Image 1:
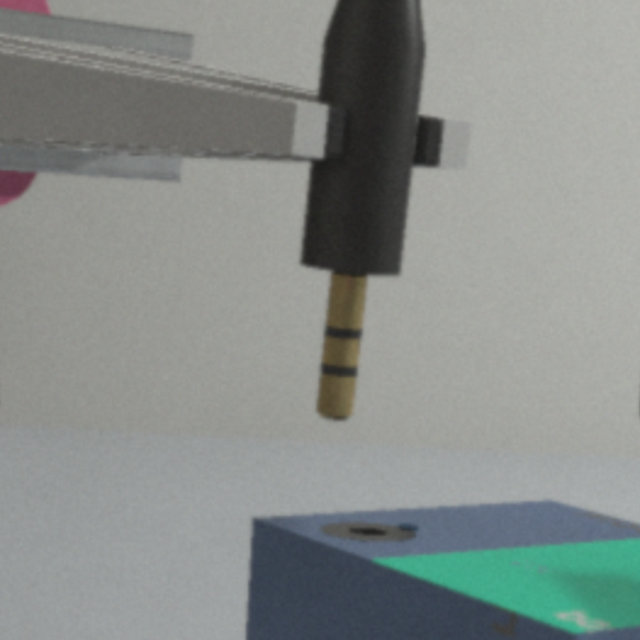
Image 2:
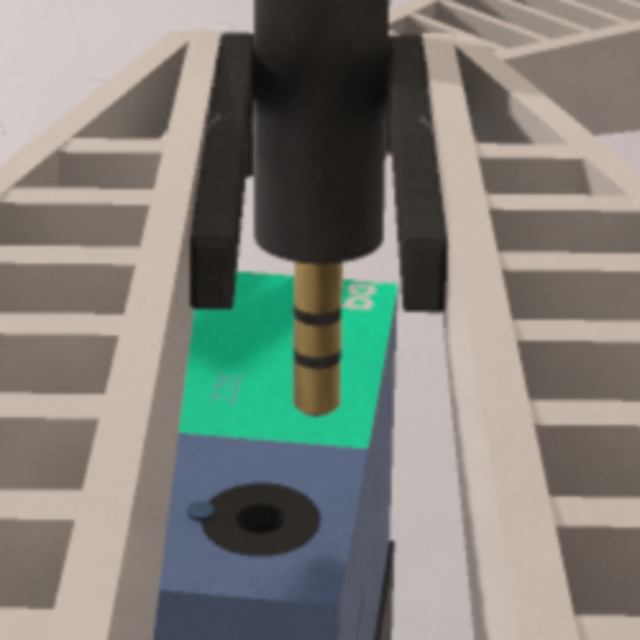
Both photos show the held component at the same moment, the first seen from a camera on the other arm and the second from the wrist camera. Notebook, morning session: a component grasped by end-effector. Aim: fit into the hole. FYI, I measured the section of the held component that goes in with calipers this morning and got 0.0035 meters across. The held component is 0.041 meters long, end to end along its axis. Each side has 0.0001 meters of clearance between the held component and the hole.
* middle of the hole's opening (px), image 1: (368, 532)
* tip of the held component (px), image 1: (333, 418)
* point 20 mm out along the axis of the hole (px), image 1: (381, 322)
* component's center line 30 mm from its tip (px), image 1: (369, 94)
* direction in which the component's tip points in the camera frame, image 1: [-0.11, 0.98, 0.15]
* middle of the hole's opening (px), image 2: (260, 519)
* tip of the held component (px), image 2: (316, 408)
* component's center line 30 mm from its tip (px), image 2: (321, 25)
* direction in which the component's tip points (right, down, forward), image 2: [-0.01, 0.94, 0.33]
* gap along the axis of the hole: 10.9 mm
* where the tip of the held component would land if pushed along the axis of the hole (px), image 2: (314, 529)
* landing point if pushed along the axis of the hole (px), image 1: (326, 533)
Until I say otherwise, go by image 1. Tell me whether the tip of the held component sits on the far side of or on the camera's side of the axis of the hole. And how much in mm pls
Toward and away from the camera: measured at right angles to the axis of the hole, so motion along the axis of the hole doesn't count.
camera's side, 1.9 mm
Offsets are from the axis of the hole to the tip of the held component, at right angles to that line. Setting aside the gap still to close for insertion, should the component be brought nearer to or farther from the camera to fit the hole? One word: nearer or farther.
farther
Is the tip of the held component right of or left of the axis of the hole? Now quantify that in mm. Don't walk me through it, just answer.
left, 3.9 mm
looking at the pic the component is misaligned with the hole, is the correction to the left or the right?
to the right
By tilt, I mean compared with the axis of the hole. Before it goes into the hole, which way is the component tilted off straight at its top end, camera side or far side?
Camera side
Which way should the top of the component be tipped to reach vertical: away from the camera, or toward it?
away
